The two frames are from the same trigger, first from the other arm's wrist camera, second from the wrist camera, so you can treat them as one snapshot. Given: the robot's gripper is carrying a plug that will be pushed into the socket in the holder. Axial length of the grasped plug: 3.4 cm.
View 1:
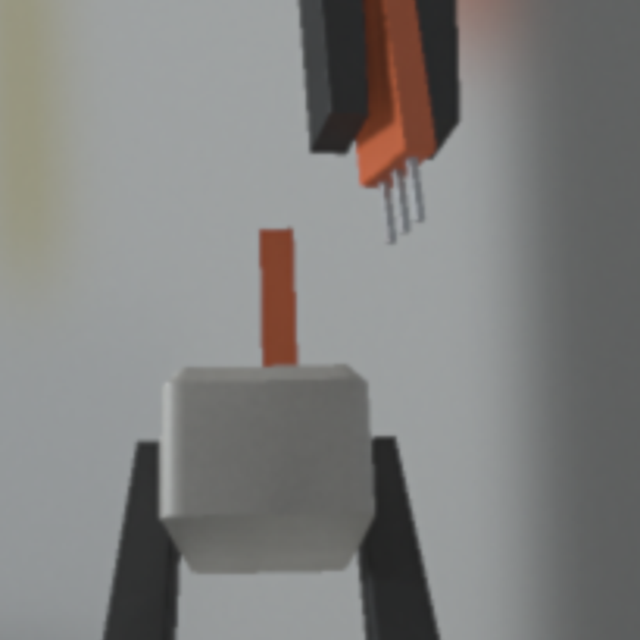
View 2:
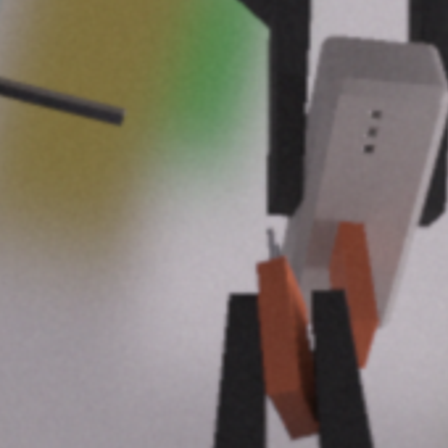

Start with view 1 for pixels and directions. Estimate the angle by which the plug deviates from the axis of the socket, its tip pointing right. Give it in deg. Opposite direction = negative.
3
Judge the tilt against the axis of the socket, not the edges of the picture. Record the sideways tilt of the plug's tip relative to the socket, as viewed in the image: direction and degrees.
Right, 3°
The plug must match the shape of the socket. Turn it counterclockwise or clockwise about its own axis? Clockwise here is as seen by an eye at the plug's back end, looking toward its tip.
clockwise
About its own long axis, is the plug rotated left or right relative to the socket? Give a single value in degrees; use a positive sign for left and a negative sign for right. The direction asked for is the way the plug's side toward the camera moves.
-25
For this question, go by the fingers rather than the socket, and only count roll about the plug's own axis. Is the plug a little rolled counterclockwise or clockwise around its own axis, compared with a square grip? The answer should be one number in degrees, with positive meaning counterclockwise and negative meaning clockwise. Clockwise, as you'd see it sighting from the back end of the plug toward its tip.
15
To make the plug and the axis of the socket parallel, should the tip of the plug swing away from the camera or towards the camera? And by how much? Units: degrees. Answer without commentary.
away, 2 degrees
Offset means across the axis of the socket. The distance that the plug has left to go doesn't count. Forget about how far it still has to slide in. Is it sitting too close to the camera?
No
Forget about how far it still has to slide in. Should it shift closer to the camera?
Yes
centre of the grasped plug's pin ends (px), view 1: x=405, y=232
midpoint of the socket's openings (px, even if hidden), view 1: x=282, y=382
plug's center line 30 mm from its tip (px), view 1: x=379, y=22
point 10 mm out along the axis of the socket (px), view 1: x=280, y=296
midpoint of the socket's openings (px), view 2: x=372, y=132
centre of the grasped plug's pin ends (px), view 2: x=276, y=245
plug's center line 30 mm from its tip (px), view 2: x=293, y=393
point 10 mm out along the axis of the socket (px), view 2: x=378, y=168
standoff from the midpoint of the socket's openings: 20.7 mm
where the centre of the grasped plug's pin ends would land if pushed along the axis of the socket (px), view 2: x=273, y=167
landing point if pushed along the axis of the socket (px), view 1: x=415, y=397
